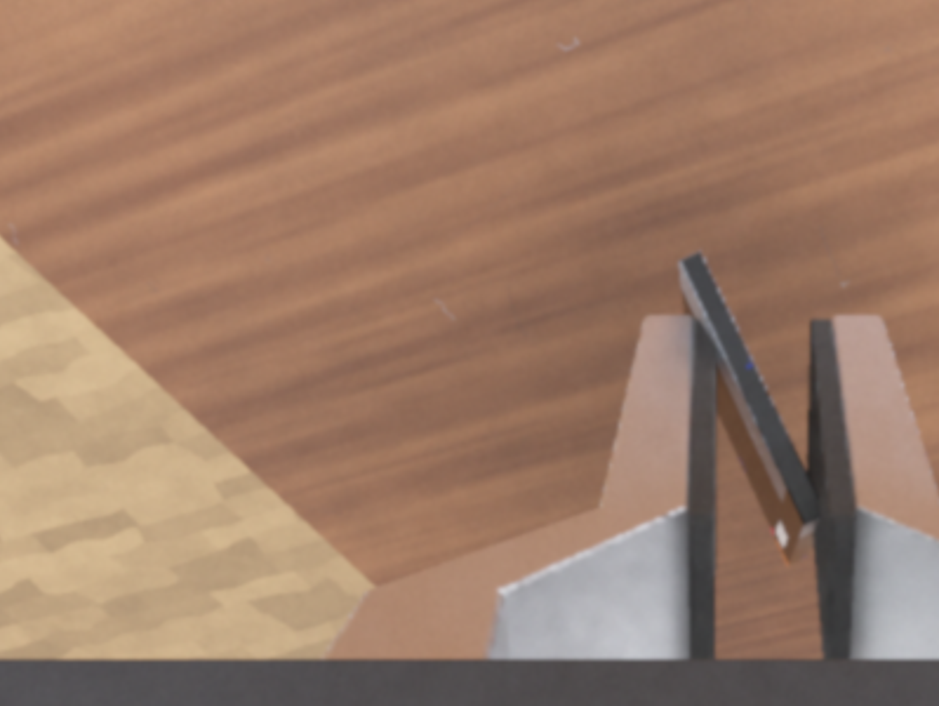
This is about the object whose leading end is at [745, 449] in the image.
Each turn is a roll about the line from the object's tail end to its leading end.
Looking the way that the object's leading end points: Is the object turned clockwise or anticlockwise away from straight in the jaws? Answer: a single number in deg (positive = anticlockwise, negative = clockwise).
25.3
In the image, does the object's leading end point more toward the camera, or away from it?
away
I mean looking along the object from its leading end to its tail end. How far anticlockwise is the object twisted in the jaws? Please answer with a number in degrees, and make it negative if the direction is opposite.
-25.3
